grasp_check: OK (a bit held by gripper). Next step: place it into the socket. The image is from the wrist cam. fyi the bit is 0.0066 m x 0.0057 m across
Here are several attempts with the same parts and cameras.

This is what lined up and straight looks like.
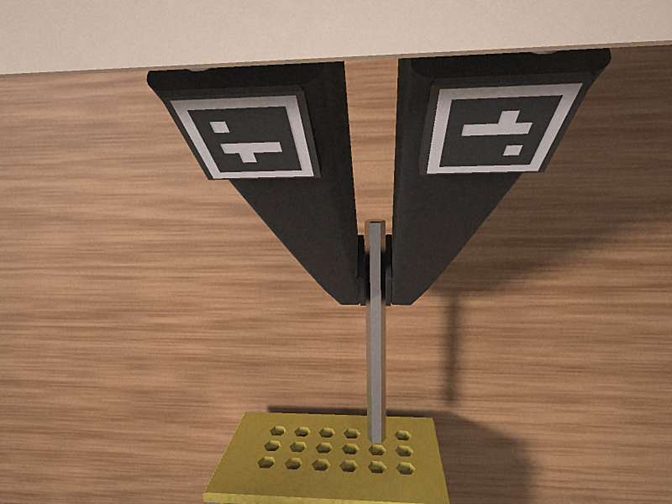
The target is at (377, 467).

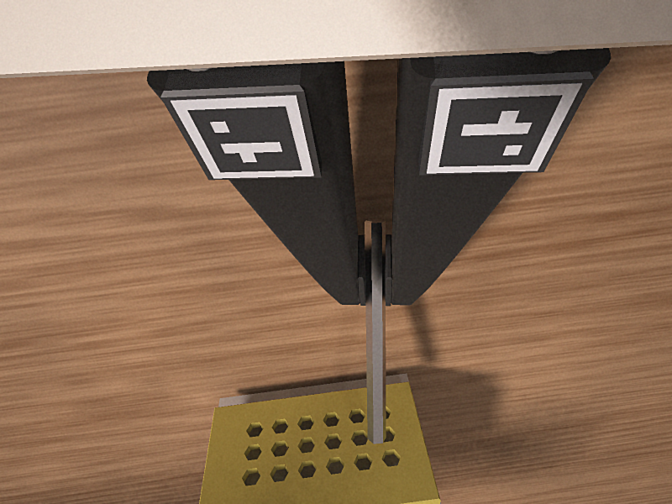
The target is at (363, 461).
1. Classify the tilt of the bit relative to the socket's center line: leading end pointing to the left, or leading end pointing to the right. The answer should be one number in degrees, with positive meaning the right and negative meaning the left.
-4.4
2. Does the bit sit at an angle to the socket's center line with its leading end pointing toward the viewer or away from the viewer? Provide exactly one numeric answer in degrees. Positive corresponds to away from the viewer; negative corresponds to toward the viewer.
-23.6
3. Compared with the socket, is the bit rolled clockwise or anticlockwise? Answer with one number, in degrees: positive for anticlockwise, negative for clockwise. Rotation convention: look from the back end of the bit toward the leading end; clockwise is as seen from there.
1.7
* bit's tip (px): (376, 439)
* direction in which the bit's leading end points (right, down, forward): [0.03, 0.97, 0.23]

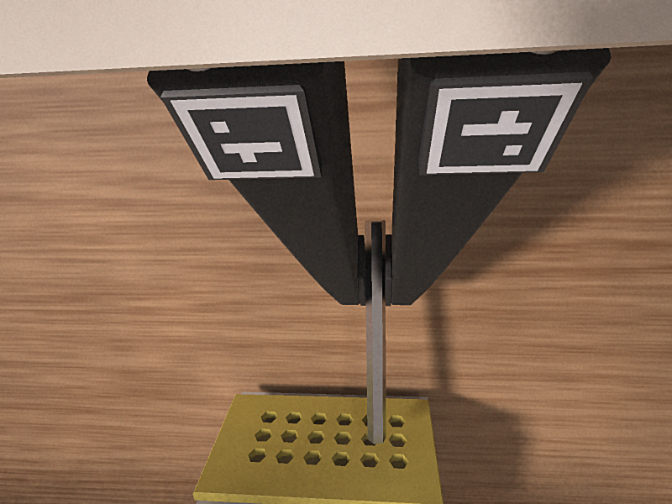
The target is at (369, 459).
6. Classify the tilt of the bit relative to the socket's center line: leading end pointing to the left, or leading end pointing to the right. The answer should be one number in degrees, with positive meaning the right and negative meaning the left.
-0.2
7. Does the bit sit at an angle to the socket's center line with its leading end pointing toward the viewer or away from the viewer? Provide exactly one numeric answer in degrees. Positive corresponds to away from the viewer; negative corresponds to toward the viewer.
-10.6
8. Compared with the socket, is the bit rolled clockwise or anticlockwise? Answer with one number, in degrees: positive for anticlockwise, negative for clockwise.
10.3
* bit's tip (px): (376, 439)
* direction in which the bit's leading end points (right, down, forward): [0.03, 0.97, 0.23]

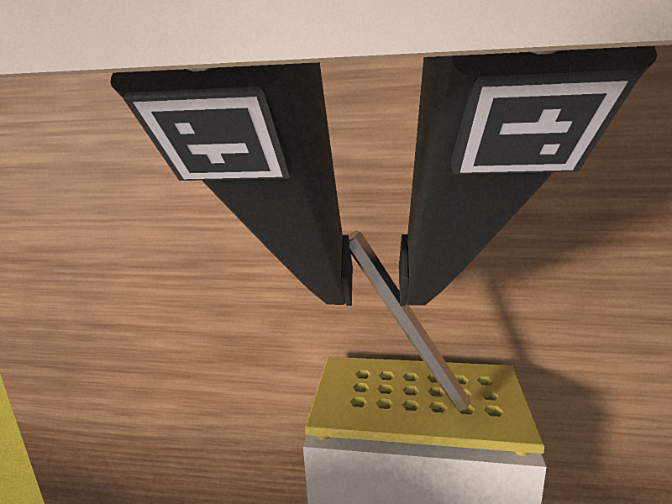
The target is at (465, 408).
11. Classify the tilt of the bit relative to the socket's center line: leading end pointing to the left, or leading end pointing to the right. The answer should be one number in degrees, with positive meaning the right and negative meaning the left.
27.1
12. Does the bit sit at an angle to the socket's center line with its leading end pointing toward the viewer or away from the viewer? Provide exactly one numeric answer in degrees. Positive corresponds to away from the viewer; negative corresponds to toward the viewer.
13.6
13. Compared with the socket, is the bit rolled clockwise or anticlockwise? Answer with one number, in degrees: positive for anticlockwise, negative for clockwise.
1.3
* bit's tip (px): (463, 404)
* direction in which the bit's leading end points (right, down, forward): [0.54, 0.78, 0.33]

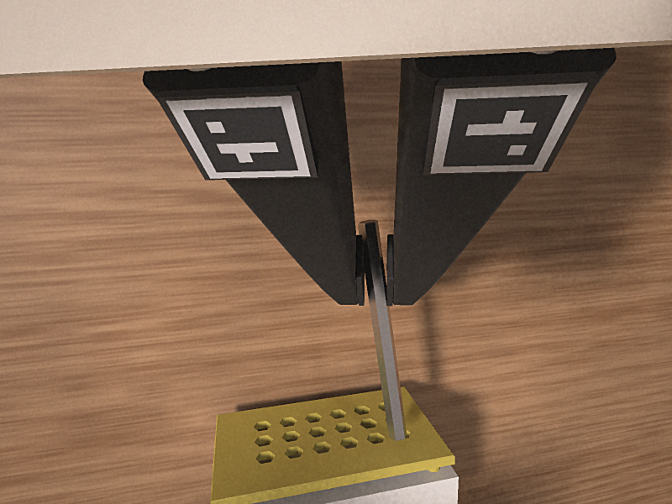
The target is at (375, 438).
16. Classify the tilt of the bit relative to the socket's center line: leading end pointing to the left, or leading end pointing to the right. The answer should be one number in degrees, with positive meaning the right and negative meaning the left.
7.1
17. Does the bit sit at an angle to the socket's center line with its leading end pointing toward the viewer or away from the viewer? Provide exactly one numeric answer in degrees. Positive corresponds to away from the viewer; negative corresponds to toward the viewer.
2.1
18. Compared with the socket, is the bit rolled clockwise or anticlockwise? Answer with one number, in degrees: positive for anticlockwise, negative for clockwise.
-2.5
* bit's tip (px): (397, 435)
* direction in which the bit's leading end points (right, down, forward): [0.16, 0.96, 0.24]

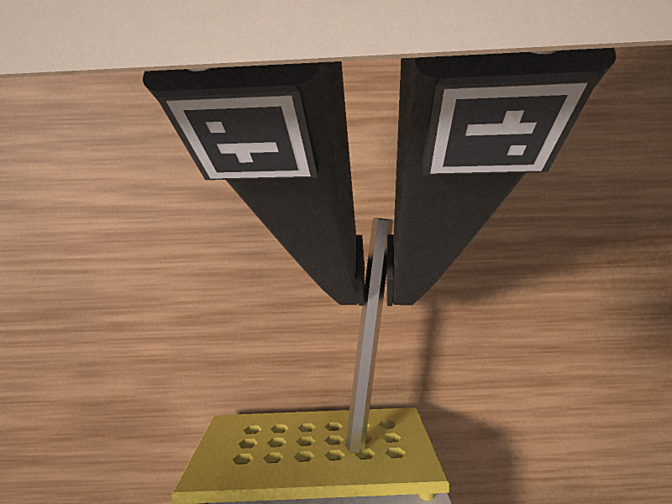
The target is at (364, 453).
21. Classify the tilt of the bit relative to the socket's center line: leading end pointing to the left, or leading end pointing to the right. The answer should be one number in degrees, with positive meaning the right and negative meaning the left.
-8.1
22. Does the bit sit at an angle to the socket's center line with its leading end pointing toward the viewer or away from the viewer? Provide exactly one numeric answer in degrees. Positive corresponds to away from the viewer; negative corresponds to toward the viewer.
-0.6
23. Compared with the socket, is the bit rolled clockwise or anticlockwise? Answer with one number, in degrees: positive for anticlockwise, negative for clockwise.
-6.8
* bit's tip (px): (354, 448)
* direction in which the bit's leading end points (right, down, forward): [-0.11, 0.99, 0.11]
